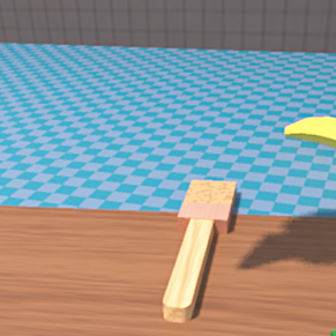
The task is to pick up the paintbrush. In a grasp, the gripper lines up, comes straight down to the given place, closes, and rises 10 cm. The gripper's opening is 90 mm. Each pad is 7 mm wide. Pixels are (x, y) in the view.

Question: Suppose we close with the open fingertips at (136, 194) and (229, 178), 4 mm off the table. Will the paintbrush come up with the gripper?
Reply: No
